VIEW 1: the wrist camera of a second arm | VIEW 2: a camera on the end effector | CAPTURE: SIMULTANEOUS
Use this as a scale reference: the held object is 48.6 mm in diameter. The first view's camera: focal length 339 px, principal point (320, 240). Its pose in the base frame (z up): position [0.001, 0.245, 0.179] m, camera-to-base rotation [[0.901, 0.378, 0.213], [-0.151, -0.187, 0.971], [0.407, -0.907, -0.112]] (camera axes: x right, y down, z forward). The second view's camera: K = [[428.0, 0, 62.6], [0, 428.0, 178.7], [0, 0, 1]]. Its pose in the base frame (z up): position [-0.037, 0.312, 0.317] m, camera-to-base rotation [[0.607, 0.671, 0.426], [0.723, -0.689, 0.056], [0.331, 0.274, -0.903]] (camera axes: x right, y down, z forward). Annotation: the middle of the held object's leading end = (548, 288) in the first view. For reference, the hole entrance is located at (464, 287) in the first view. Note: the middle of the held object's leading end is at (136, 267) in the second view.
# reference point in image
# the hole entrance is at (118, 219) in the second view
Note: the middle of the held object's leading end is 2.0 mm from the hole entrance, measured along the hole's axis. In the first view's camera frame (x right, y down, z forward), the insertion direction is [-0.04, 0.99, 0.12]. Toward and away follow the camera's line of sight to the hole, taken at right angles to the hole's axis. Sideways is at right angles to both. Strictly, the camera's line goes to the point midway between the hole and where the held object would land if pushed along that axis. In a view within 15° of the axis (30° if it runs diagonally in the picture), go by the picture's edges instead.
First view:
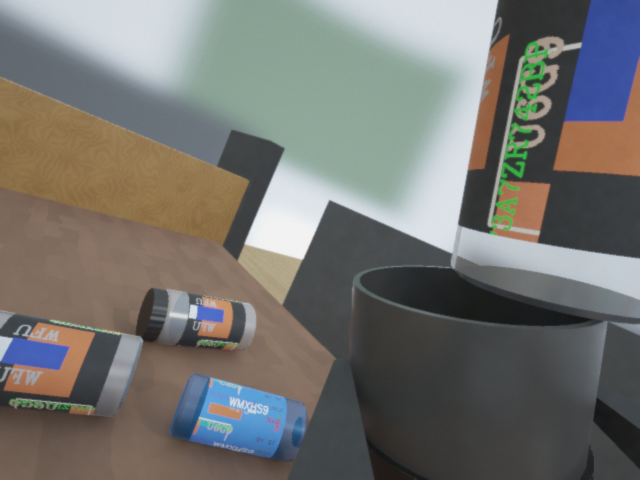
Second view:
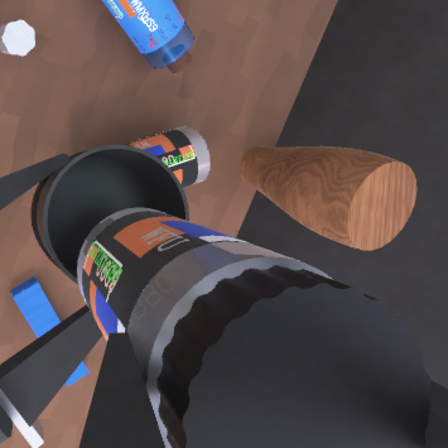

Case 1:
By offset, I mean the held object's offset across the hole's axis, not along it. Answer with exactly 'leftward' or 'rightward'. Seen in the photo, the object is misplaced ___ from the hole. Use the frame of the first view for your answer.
rightward

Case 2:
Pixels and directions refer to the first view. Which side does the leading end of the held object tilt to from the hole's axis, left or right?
left

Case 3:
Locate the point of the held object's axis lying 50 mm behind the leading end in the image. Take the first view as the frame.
(596, 83)

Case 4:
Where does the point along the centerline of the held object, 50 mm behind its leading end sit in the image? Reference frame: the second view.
(189, 312)

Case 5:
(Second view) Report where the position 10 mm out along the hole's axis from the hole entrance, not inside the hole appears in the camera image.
(125, 221)

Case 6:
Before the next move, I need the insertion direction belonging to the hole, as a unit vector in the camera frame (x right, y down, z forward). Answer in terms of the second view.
[-0.14, 0.03, 0.99]

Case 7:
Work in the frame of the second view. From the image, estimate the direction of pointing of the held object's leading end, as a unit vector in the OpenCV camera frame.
[-0.13, -0.05, 0.99]

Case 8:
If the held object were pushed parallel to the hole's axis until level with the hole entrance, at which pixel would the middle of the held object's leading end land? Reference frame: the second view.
(134, 266)

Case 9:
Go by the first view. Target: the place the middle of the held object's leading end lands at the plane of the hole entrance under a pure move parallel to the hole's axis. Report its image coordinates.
(547, 295)
